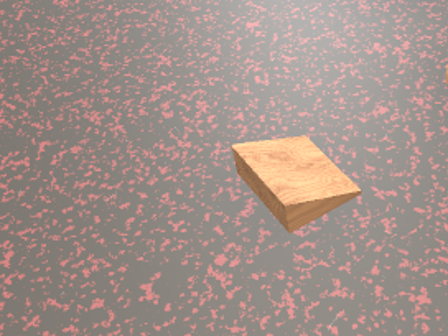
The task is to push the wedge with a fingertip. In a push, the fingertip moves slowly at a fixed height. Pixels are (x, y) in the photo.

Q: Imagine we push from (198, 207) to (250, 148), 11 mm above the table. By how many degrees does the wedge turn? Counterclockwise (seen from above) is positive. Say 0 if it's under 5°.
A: -28
